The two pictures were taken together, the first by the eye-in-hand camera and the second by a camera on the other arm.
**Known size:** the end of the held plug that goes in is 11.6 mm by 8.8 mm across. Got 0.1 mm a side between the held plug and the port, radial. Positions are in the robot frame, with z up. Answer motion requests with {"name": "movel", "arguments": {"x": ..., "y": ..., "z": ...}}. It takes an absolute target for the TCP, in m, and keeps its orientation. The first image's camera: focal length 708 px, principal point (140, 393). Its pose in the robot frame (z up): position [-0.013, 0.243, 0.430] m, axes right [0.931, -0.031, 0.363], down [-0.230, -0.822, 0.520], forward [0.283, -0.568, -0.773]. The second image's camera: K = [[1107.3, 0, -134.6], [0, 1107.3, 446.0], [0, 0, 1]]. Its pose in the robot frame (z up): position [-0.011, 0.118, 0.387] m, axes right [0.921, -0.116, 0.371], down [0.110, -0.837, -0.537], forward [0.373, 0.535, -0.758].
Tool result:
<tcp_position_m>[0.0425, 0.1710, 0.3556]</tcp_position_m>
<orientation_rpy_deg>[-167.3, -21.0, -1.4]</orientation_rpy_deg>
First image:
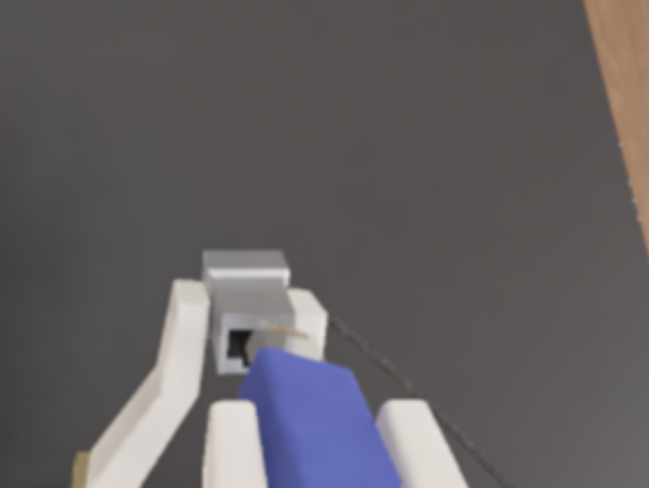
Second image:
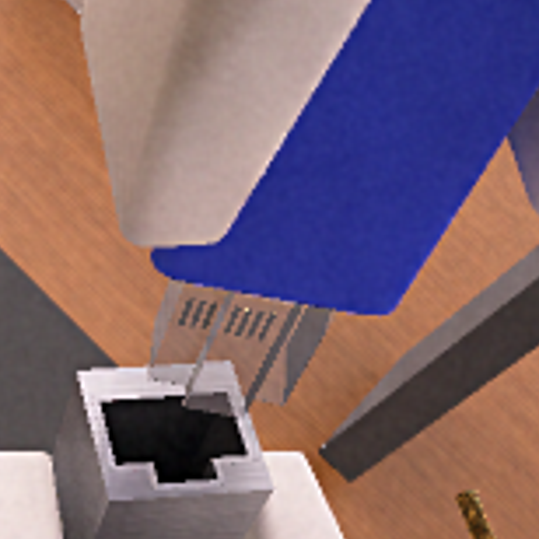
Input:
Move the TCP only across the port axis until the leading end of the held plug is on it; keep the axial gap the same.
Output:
{"name": "movel", "arguments": {"x": 0.0390, "y": 0.1677, "z": 0.3543}}
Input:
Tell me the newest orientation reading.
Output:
[-167.3, -21.0, -1.4]
